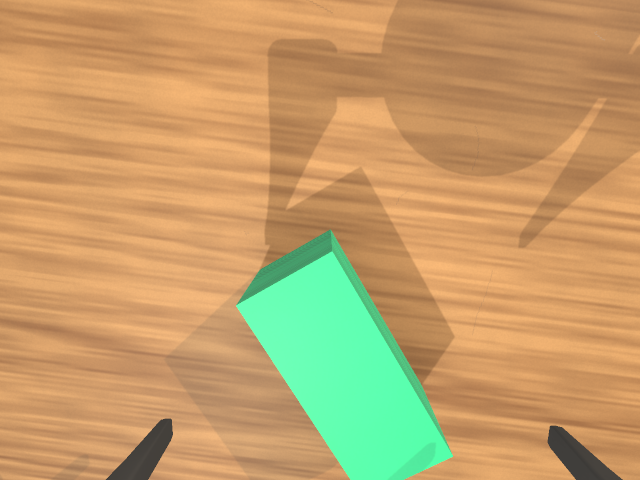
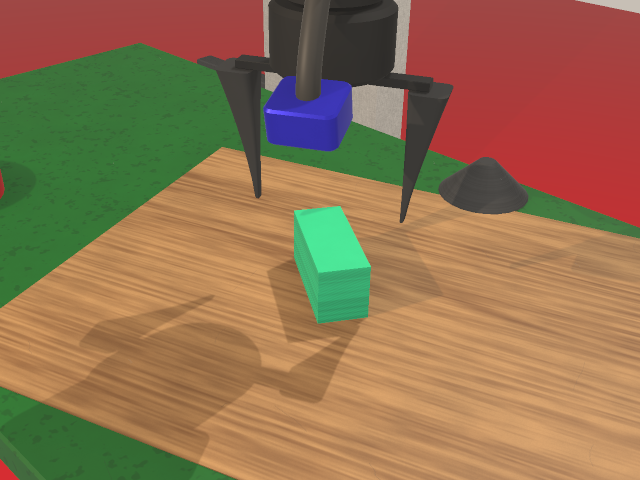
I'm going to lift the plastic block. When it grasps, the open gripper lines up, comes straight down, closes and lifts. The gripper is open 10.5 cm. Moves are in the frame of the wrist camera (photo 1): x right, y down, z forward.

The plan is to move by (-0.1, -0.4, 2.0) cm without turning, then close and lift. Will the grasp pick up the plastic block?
No

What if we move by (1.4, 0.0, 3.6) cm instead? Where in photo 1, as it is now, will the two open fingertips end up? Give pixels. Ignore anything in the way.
(247, 377) and (523, 382)
